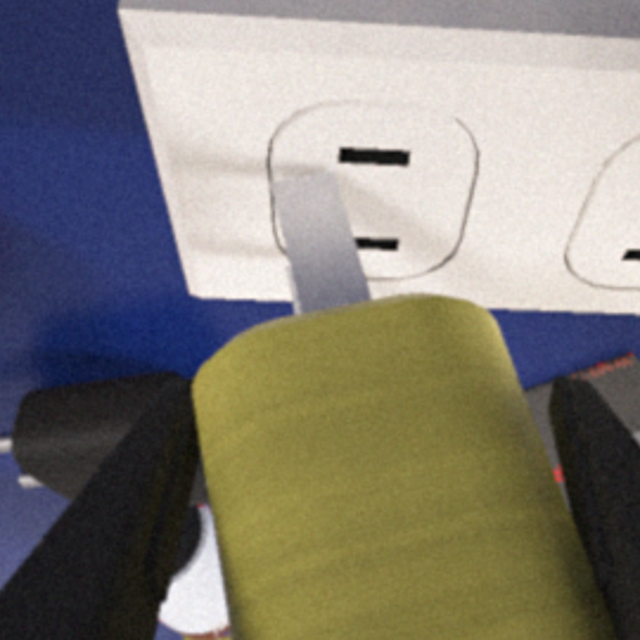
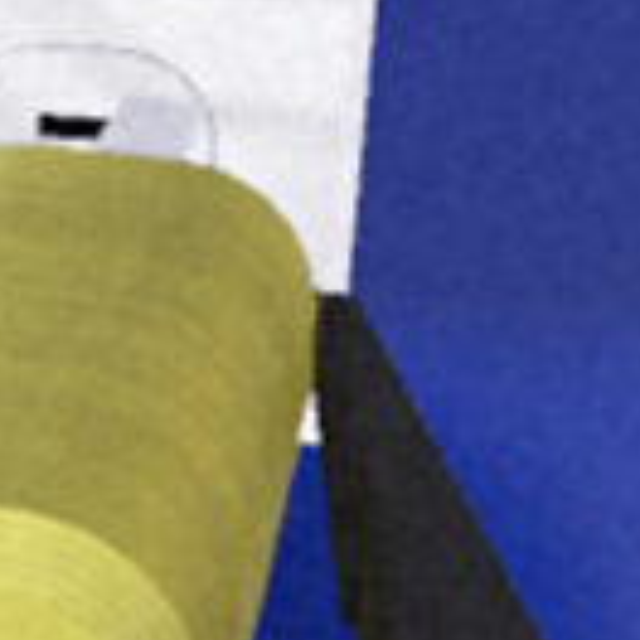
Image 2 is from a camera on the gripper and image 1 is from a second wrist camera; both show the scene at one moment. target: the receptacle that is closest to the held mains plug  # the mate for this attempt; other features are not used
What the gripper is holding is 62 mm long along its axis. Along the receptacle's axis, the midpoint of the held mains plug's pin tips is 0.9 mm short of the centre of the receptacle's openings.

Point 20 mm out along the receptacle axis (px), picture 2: [76, 337]

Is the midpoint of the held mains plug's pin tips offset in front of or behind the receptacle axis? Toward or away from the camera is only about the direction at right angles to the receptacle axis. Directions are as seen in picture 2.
In front

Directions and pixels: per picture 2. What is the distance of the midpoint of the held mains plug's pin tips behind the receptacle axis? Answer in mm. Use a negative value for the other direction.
-1.7

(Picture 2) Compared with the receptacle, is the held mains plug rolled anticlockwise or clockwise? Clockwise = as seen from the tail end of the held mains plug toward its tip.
Anticlockwise
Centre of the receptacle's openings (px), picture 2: [76, 206]
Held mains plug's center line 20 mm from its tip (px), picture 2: [105, 312]
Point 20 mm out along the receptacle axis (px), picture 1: [369, 369]
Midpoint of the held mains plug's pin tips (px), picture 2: [164, 186]
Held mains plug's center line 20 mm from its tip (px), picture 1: [349, 382]

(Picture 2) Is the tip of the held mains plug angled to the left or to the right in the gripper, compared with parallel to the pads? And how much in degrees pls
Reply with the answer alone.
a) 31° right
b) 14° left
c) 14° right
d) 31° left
c
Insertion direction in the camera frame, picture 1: [0.00, -0.89, 0.46]
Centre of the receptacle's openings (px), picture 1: [370, 203]
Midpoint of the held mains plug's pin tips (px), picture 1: [307, 223]

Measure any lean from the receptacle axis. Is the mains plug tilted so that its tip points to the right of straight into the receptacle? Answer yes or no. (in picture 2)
yes

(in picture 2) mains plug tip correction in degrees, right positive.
-14
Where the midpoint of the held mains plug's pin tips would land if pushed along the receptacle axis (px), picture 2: [163, 181]
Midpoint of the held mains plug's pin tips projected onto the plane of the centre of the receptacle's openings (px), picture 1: [307, 217]

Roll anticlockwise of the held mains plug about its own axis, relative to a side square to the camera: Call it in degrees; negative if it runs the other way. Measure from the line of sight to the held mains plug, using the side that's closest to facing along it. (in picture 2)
22
